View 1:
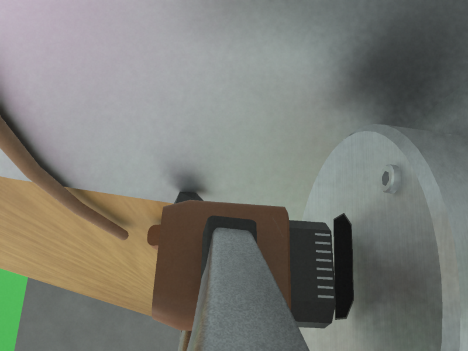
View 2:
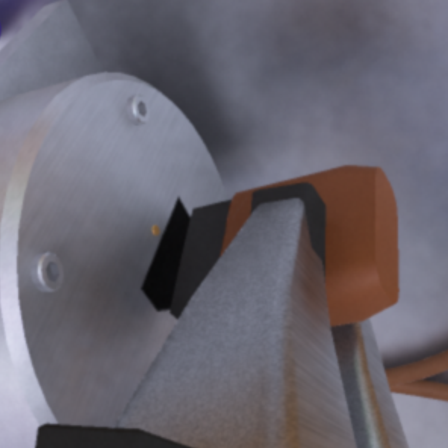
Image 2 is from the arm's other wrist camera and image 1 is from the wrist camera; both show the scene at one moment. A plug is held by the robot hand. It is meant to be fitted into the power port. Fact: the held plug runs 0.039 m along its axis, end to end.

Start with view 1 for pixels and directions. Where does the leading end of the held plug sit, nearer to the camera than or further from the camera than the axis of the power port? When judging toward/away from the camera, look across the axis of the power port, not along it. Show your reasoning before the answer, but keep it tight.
View 1: tip at [328, 271], power port at [343, 264]
View 2: tip at [194, 271], power port at [172, 258]
Let g be the gap along the axis, d the offset away from view 1's camera, and s the offset downward in view 1
s ≈ 2.0 mm
In view 1 it looks 3.4 mm out along the axis: 0.92 g + 0.4 d = 3.4
In view 2 it looks 3.0 mm across the axis (down is positive): -0.82 d + 0.57 s = 3.0
Solving: g = 4.7 mm, d = -2.3 mm
So: Nearer

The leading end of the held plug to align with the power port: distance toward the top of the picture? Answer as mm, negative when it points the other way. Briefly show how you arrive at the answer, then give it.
Tip at [328, 271], power port at [343, 264]
Gap along the axis ≈ 4.7 mm
Pushed straight in, it lands at [346, 273]
Its miss has a component of 8.4 px toward the bottom of the picture
Scale that way ≈ 4.26 px/mm
Offset = 8.4 / 4.26 = 2.0 mm
So: 2.0

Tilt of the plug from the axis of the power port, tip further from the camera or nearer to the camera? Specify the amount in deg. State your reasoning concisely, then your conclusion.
If it were straight, the plug would be seen about 68° from end-on
It's seen about 74° from end-on
Its back end leans 74 - 68 = 6° further from the camera, so its tip points nearer to the camera
So: 6 degrees nearer

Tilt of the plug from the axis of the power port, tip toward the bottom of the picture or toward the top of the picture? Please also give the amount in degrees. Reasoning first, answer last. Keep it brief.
Tip at [328, 271]
30 mm back along its center line: [199, 263]
If it were straight, that would be at [200, 261]
The difference has a component of 2.8 px toward the bottom of the picture
At about 4.49 px/mm, that's 2.8 / 4.49 = 0.6 mm
Its back end leans asin(0.6 / 30) = 1° that way, so its tip points toward the top of the picture
So: 1 degree up

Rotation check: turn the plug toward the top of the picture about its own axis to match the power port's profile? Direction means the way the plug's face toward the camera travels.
No
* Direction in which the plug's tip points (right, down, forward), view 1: [0.99, 0.08, 0.07]
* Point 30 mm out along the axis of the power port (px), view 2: [316, 242]
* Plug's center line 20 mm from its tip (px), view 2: [285, 254]
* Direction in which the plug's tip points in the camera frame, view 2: [-0.92, 0.25, 0.31]
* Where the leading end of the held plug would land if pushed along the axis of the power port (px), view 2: [173, 273]

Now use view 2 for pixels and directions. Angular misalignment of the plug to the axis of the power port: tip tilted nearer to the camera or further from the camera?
Further

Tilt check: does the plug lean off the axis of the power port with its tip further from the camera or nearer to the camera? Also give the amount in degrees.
4 degrees further
